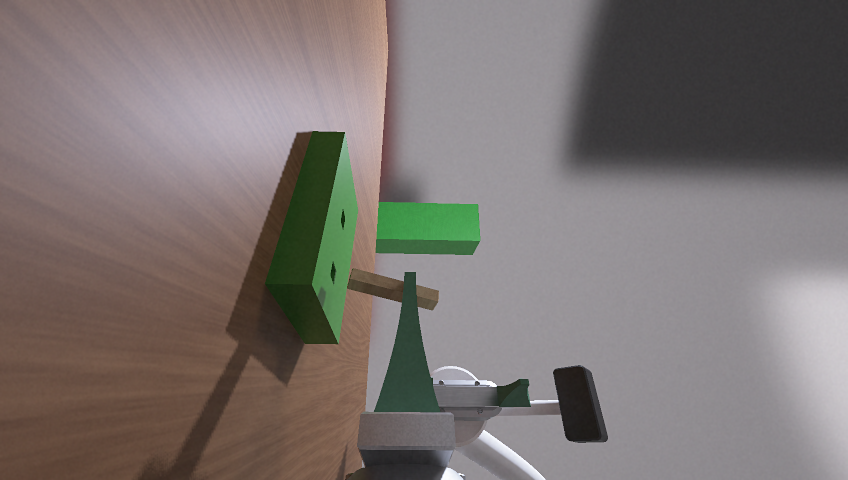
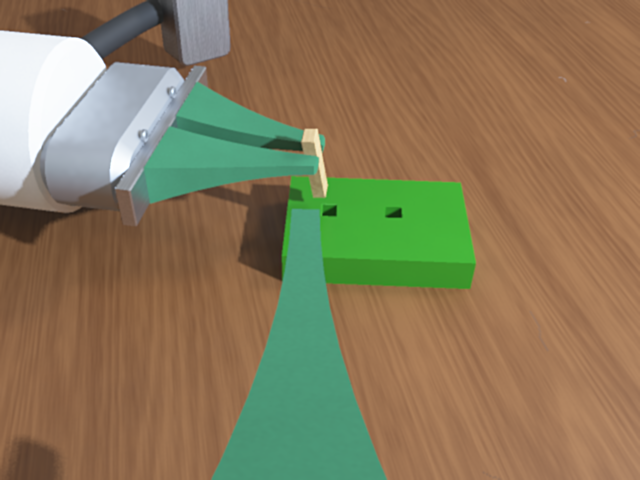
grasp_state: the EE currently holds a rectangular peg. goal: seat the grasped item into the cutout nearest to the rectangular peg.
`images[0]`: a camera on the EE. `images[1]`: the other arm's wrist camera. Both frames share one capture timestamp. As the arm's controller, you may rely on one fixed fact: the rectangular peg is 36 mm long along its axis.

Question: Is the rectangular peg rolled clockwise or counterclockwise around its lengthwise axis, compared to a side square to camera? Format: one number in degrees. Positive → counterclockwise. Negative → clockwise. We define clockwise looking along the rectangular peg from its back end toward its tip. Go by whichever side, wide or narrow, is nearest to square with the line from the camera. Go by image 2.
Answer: -18

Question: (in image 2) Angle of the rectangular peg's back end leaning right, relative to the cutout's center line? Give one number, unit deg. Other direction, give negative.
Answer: -8

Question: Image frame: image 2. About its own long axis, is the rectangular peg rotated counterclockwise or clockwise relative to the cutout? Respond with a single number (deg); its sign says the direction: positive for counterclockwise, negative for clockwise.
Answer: -7

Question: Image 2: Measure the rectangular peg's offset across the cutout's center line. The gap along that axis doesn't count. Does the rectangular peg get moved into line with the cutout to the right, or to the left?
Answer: right

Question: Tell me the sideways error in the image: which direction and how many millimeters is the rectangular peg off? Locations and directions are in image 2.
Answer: Left, 4.1 mm

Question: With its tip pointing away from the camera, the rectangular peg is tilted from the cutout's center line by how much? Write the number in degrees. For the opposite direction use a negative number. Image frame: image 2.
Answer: 14

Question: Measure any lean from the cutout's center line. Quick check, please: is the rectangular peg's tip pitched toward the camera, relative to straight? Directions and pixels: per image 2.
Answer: No

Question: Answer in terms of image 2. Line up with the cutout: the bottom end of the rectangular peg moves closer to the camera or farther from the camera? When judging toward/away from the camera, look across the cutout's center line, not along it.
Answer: Closer

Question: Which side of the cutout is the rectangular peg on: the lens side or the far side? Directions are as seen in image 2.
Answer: the far side
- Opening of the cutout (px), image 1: (333, 273)
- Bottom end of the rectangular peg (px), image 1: (349, 278)
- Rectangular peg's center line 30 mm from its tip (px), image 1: (422, 297)
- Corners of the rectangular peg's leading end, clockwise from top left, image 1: (352, 267), (349, 278), (346, 288), (349, 278)
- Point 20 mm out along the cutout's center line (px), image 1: (382, 273)
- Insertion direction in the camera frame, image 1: [-1.00, -0.02, -0.02]
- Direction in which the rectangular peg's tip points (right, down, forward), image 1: [-0.95, -0.27, -0.13]
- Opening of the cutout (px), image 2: (329, 210)
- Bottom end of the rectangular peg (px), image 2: (320, 191)
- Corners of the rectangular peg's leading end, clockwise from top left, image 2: (315, 185), (327, 185), (325, 198), (313, 197)
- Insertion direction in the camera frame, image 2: [-0.02, 0.75, 0.66]
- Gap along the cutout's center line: 7.4 mm
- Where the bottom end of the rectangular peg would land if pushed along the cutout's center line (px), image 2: (320, 204)
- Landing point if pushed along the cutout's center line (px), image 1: (330, 277)

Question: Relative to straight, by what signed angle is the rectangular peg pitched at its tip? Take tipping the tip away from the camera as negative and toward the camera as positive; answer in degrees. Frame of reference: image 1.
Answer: +9°
